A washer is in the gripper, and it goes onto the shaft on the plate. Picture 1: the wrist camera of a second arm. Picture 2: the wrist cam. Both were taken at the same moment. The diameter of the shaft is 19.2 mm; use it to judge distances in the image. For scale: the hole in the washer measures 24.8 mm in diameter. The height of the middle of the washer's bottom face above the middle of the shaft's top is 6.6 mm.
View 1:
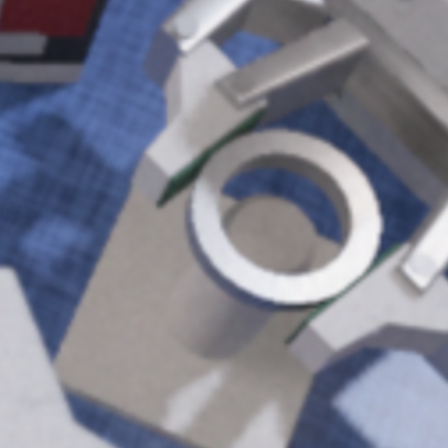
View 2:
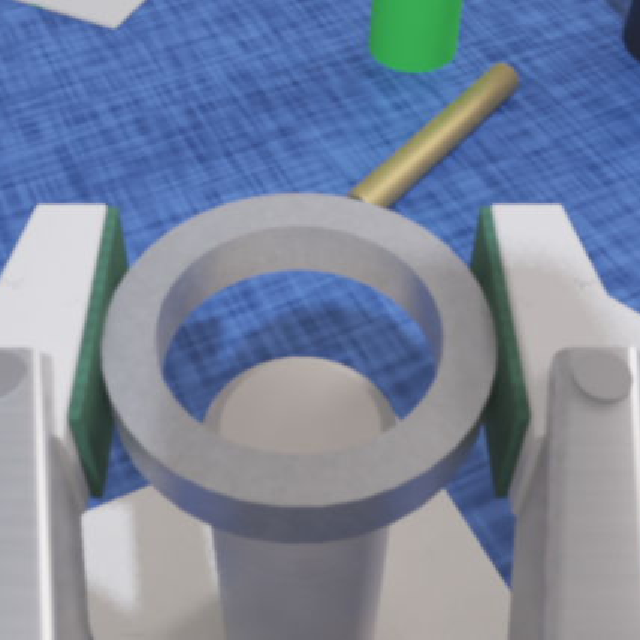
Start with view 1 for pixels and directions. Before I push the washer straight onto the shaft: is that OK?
Yes. It's lined up and straight, so push it straight on.
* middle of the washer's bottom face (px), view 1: (275, 228)
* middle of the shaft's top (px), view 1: (270, 237)
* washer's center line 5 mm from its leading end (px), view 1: (283, 217)
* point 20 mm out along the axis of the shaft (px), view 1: (302, 192)
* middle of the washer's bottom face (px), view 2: (299, 371)
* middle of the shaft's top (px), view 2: (300, 426)
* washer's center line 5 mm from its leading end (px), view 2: (299, 337)
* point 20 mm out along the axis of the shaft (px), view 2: (300, 287)
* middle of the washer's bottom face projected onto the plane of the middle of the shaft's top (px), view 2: (299, 412)
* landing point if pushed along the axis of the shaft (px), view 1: (265, 242)
